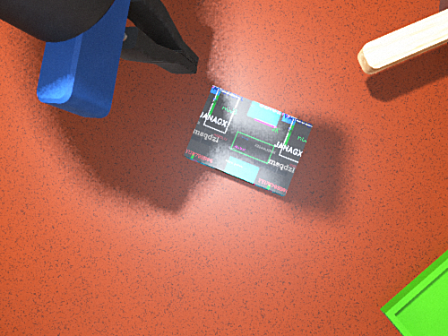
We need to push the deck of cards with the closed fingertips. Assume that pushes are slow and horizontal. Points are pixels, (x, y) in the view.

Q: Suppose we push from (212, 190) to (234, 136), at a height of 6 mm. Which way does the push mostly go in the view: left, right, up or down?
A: up

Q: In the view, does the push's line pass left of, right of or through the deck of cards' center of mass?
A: Left of it

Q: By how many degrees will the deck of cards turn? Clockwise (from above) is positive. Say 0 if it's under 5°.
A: 16
